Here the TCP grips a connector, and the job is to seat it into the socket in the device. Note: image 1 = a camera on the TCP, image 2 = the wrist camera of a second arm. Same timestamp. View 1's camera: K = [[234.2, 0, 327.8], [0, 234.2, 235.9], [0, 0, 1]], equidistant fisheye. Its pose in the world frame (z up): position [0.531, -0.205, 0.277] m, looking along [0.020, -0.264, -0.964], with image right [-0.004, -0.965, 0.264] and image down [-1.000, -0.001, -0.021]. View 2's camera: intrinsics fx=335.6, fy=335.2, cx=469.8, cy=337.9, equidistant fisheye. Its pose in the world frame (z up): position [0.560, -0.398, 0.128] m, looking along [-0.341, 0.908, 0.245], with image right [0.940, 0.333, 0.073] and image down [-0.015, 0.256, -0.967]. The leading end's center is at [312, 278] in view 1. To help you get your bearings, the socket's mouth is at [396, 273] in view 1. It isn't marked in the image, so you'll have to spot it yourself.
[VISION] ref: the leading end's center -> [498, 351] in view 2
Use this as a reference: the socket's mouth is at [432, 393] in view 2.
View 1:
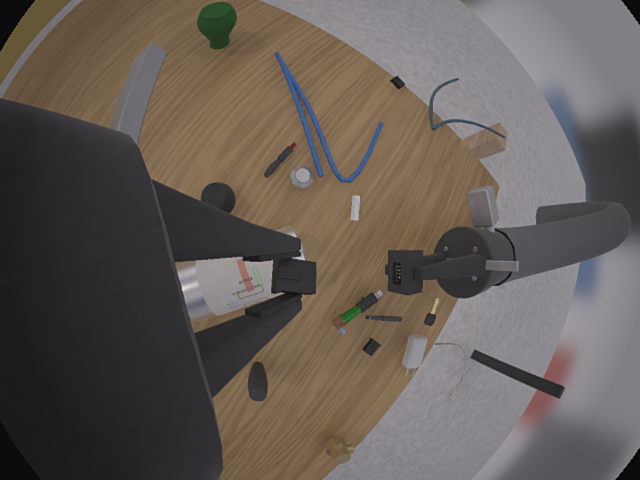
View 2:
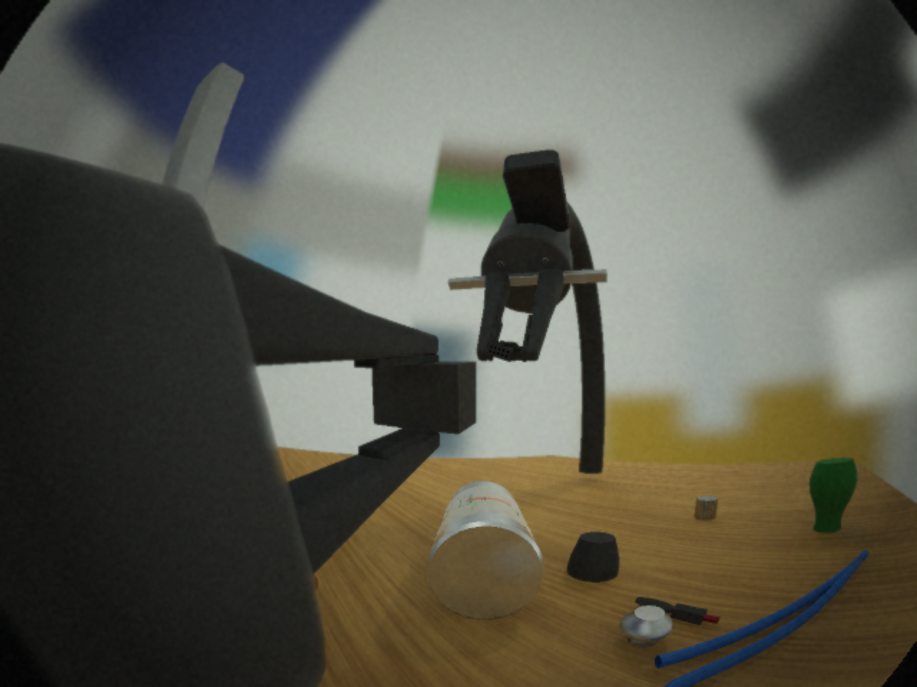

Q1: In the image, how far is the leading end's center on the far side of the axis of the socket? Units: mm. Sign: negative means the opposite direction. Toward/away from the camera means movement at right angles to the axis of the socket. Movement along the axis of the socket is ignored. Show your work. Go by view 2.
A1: View 2: leading end at [498, 351], socket at [432, 393]
View 1: leading end at [312, 278], socket at [396, 273]
Let g be the gap along the axis, d the offset away from view 2's camera, and s the offset downward in view 2
s ≈ -11.8 mm
In view 2 it looks 40.7 mm out along the axis: 0.47 g - 0.88 d - 0.1 s = 40.7
In view 1 it looks 39.7 mm out along the axis: 0.7 g + 0.28 d + 0.66 s = 39.7
Solving: g = 70.7 mm, d = -7.1 mm
Answer: -7.1
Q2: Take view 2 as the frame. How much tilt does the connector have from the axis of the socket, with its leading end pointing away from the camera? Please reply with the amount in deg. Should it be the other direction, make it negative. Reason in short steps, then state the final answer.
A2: Leading end at [498, 351]
10 mm back along its center line: [506, 350]
If it were straight, that would be at [503, 351]
The difference has a component of 3.0 px towards the camera
At about 1.71 px/mm, that's 3.0 / 1.71 = 1.8 mm
Its rear end leans asin(1.8 / 10) = 10° that way, so its leading end points away from the camera
Answer: 10
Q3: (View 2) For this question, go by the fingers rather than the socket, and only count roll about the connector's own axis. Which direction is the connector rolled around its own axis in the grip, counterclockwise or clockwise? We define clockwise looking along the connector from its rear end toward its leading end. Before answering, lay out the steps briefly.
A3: Across its leading end, its midline runs from [497, 358] to [500, 344]
Square in the fingers, that would run from [498, 358] to [498, 344]
So it's rolled about 16° counterclockwise
Answer: Counterclockwise
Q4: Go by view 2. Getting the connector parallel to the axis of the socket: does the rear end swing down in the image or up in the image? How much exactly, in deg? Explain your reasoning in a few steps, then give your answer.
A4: Leading end at [498, 351]
10 mm back along its center line: [506, 350]
If it were straight, that would be at [503, 351]
The difference has a component of 0.5 px down in the image
At about 1.76 px/mm, that's 0.5 / 1.76 = 0.3 mm
Its rear end leans asin(0.3 / 10) = 2° that way, so its leading end points up in the image
Answer: Up, 2°
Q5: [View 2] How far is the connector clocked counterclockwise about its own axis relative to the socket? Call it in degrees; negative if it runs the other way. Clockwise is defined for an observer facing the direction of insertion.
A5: 16
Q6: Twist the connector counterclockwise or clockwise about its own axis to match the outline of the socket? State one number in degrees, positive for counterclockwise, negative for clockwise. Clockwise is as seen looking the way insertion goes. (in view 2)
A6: -16
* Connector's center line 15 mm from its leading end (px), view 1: [283, 275]
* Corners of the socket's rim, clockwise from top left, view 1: [392, 261], [401, 262], [400, 286], [392, 284]
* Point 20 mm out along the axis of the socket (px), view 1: [375, 276]
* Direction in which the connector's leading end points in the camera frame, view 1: [0.86, 0.19, 0.48]
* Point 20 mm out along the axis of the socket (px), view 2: [454, 386]
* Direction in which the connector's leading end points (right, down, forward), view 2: [-0.50, 0.00, -0.86]
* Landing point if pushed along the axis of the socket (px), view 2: [444, 356]
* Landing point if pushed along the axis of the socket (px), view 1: [410, 268]
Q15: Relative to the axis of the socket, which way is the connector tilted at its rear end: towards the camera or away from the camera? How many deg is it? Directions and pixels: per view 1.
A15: Towards, 2°
